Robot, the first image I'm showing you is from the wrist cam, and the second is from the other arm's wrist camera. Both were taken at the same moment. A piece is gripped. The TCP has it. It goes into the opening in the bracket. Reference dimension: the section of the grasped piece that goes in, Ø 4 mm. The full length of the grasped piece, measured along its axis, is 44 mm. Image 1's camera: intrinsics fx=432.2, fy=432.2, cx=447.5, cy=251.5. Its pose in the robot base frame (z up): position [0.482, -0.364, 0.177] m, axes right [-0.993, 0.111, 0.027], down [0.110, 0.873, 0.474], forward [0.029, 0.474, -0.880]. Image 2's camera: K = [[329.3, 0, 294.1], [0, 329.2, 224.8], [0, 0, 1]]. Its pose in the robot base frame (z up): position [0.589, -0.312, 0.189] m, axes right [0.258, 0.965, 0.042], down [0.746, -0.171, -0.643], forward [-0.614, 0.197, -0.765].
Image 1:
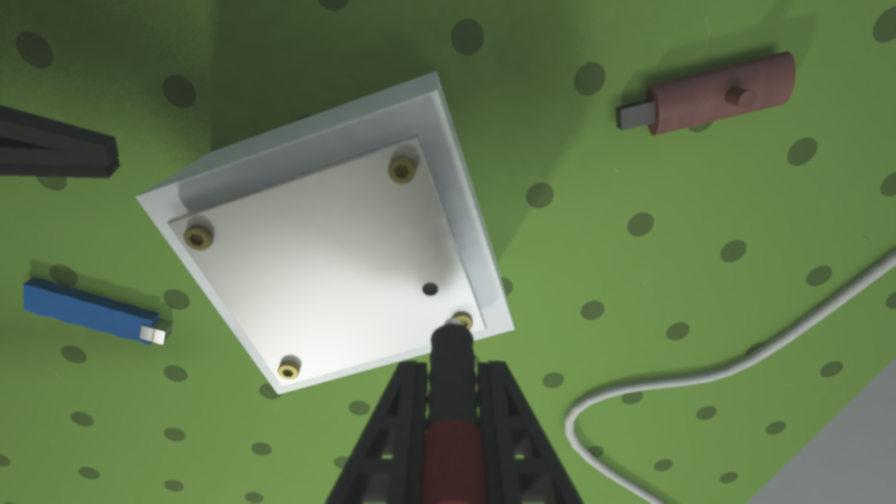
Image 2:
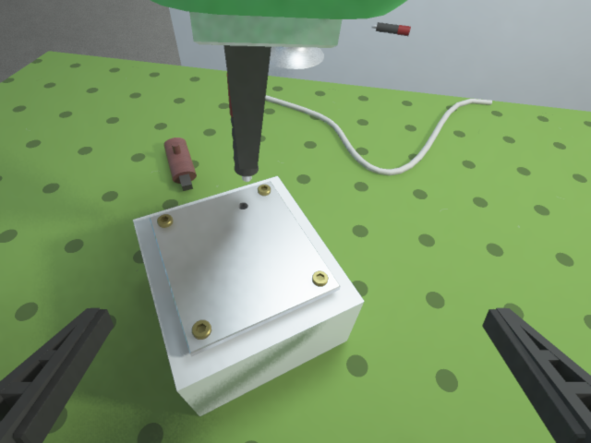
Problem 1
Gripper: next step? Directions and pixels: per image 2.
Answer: Tilt the piece's back end 2° left, pivoting on its tip. Shift the piece 3 mm left and 5 mm towards the camera. Then guide it straight in.
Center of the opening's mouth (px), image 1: (430,289)
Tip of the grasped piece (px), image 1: (451,324)
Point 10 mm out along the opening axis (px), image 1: (429,313)
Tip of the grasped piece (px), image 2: (246,178)
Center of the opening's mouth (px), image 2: (243,206)
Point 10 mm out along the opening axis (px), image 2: (241,189)
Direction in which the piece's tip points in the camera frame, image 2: [-0.09, 0.63, 0.78]
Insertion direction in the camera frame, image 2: [-0.04, 0.64, 0.76]
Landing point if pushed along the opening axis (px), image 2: (248,197)
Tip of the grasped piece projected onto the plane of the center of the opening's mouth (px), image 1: (450,297)
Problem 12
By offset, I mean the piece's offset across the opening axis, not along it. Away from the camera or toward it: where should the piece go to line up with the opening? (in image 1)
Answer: Toward it
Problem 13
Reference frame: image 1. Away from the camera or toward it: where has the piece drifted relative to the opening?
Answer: Away from it
